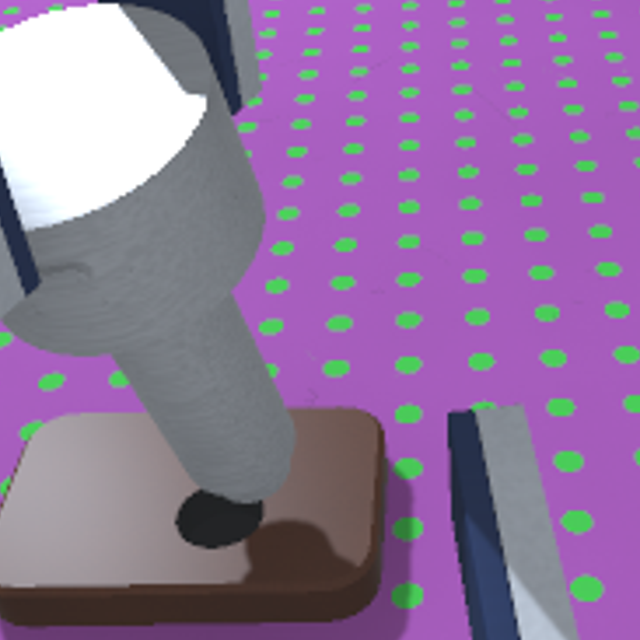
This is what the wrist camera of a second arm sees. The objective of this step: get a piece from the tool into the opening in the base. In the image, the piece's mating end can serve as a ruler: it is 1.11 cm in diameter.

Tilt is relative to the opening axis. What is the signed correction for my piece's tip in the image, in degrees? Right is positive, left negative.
-10°
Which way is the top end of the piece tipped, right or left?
It's tipped left.
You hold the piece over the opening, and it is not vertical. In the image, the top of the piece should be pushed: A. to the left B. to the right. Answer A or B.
B
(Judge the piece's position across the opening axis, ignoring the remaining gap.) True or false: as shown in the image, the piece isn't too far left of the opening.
True
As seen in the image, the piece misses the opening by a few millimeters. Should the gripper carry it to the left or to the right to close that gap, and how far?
To the left, 5.9 mm
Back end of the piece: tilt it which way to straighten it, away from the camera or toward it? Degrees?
Away from the camera, 11°
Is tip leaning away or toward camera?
away
